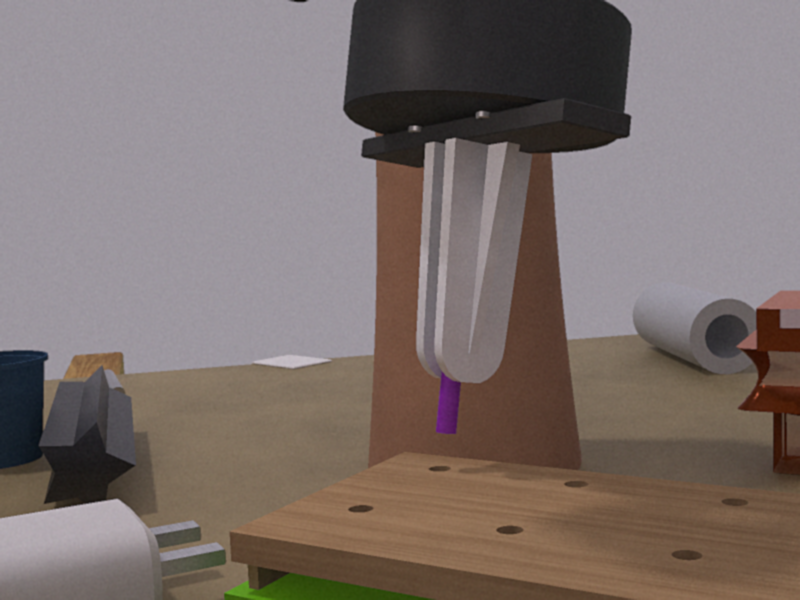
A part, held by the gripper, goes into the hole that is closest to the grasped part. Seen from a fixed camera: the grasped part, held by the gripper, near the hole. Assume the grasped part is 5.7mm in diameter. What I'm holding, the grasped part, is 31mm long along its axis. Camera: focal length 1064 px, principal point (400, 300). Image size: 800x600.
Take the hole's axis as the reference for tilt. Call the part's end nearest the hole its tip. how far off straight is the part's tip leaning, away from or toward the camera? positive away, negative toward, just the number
-8°

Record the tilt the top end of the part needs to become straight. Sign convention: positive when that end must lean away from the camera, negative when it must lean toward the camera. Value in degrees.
-8°

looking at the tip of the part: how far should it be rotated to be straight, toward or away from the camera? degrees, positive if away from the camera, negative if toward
+8°

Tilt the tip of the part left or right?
Right

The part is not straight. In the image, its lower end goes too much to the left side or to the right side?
left

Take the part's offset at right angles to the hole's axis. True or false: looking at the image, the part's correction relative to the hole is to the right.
False

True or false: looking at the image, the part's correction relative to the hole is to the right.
False
